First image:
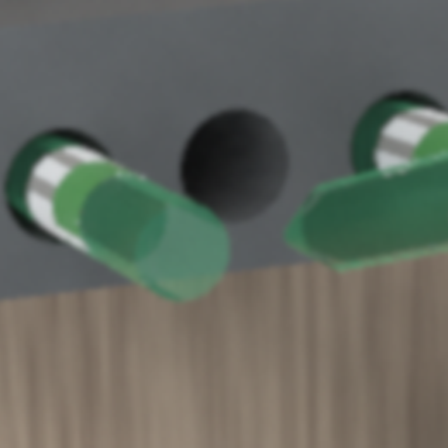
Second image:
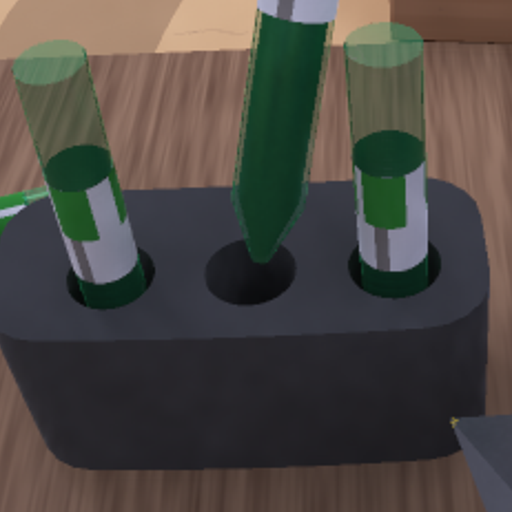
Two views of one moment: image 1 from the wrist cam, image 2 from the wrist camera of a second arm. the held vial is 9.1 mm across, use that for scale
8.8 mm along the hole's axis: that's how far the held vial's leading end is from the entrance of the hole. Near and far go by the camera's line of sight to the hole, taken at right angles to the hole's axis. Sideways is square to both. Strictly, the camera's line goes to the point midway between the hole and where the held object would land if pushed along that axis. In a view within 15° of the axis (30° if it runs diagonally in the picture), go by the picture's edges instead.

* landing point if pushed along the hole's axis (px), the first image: (260, 220)
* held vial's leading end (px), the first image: (292, 235)
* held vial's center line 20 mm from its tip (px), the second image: (280, 113)
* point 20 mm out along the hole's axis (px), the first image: (310, 198)
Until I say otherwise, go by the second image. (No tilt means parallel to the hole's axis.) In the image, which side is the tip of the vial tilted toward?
Left
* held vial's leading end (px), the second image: (260, 259)
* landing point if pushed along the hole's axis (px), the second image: (268, 305)
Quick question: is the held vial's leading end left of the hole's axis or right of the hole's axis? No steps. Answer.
right
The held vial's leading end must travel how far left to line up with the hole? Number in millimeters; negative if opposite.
2
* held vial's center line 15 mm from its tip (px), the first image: (379, 217)
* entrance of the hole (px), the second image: (250, 271)
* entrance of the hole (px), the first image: (234, 166)
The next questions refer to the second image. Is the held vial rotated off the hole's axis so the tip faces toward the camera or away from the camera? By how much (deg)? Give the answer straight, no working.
15 degrees toward
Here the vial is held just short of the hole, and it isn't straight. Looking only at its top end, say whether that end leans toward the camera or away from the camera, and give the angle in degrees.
Away from the camera, 15°
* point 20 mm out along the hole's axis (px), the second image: (230, 160)
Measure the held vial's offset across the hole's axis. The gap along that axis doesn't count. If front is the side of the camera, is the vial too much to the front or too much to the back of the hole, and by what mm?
Too much to the front, 7 mm.
